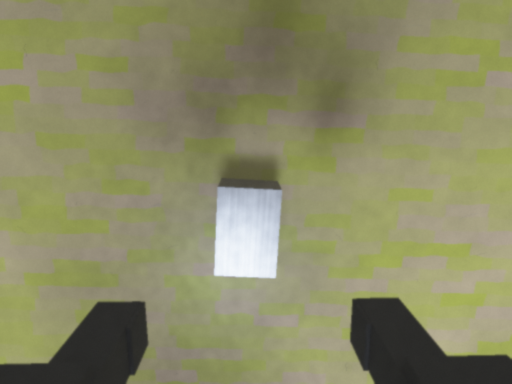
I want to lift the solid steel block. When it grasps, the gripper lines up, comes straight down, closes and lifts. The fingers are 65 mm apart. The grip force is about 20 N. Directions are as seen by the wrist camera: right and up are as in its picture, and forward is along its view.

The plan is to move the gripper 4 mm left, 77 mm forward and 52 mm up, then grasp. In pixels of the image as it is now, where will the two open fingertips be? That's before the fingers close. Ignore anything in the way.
(183, 173) and (304, 172)

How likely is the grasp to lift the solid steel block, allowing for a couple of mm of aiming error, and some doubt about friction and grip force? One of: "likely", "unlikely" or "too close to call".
too close to call

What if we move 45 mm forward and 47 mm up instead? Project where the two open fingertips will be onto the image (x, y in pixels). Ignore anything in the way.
(178, 179) and (323, 178)

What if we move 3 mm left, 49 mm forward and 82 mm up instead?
(172, 103) and (314, 102)

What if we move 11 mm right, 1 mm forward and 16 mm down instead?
(181, 371) and (382, 367)

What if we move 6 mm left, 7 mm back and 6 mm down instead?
(118, 352) and (336, 348)

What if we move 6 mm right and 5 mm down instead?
(166, 337) and (369, 334)

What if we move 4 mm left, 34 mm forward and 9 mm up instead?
(164, 269) and (319, 267)
